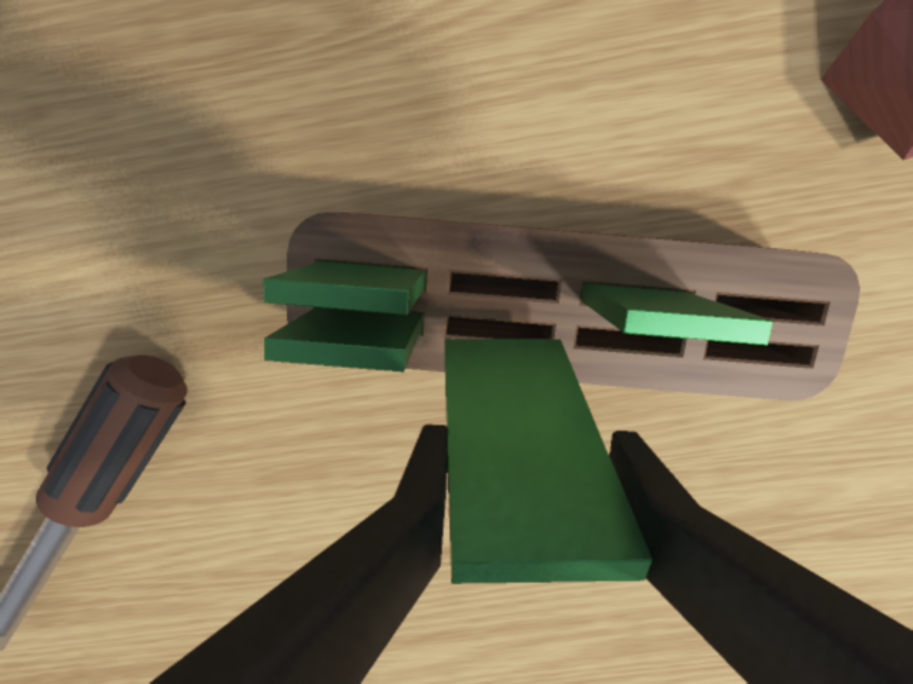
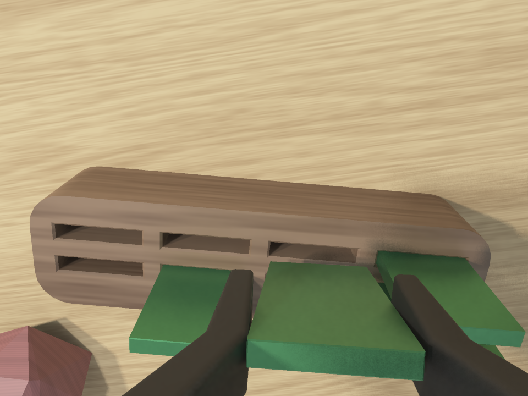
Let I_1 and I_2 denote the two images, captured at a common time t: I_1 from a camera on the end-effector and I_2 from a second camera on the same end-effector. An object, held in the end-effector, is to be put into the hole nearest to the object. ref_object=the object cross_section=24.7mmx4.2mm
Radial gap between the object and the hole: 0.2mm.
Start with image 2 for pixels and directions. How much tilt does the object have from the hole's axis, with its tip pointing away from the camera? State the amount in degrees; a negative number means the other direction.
17

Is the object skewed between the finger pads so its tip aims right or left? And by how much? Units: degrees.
4 deg right

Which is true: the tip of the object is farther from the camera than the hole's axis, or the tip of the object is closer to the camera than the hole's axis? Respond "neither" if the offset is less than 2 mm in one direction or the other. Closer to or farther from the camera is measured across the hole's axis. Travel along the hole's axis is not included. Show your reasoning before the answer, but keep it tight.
Image 2: tip at (317, 271), hole at (313, 253)
Image 1: tip at (502, 347), hole at (499, 330)
Let g be the gap along the axis, d the offset away from image 2's camera, and s the offset to the right in image 2
s ≈ 0.3 mm
In image 2 it looks 4.8 mm out along the axis: 0.47 g + 0.88 d = 4.8
In image 1 it looks 3.6 mm out along the axis: 0.22 g - 0.97 d - 0.09 s = 3.6
Solving: g = 12.1 mm, d = -1.0 mm
=> neither

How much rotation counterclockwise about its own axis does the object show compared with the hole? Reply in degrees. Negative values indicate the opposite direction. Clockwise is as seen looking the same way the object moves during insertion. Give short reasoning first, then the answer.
Across its tip, its midline runs from (270, 269) to (365, 274)
Matched to the hole, that would run from (270, 266) to (365, 277)
So it's rolled about 3° counterclockwise
=> 3

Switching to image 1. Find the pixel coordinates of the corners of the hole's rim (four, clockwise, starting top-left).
(447, 316), (553, 325), (551, 344), (445, 335)

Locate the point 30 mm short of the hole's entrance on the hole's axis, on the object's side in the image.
(509, 366)

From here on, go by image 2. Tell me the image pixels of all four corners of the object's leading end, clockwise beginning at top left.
(270, 261), (366, 266), (365, 282), (269, 276)

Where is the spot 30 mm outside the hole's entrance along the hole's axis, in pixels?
(324, 317)

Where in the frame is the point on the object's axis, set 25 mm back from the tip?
(322, 299)

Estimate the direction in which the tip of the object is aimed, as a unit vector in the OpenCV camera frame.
[0.09, -0.06, 0.99]

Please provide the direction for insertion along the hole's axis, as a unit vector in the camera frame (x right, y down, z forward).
[0.03, -0.36, 0.93]

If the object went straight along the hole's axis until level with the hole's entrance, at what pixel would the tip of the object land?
(313, 250)

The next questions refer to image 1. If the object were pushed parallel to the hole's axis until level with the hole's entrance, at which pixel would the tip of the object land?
(498, 334)
